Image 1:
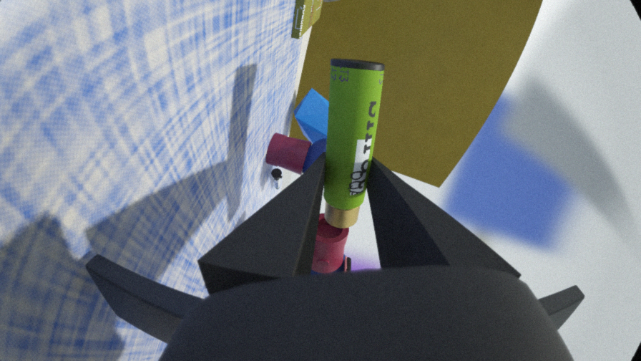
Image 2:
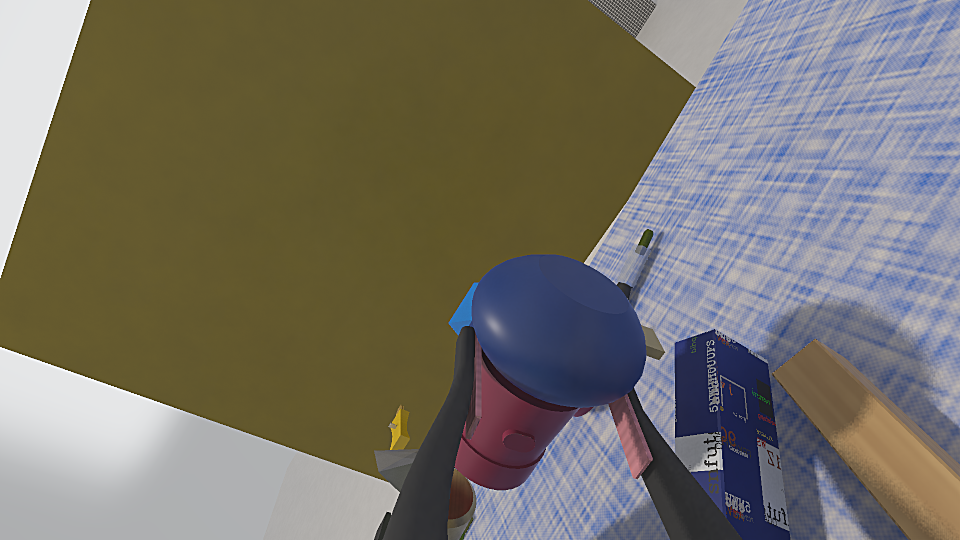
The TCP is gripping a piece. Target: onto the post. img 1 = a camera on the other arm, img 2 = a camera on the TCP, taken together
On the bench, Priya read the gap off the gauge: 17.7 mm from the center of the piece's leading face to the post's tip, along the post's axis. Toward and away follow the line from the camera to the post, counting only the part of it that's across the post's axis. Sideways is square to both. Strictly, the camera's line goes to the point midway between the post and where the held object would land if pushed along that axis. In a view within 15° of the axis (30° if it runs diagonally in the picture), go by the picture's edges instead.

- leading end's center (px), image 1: (327, 227)
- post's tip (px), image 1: (340, 218)
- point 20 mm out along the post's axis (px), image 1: (338, 237)
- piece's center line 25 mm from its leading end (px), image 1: (324, 247)
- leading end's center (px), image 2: (487, 444)
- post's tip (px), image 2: (446, 491)
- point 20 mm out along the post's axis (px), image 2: (464, 453)
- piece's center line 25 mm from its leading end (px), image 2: (517, 394)
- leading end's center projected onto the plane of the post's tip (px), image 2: (470, 477)
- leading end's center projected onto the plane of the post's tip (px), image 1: (329, 209)

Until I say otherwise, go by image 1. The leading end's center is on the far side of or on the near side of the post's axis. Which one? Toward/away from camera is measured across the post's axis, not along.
far side

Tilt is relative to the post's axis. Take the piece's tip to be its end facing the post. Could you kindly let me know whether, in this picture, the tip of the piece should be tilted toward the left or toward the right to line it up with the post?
The tip should be tilted toward the left.

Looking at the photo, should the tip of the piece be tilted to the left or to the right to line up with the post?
To the left.

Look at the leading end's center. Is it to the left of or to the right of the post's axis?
left

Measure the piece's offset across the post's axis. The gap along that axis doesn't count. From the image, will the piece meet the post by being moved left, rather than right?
No
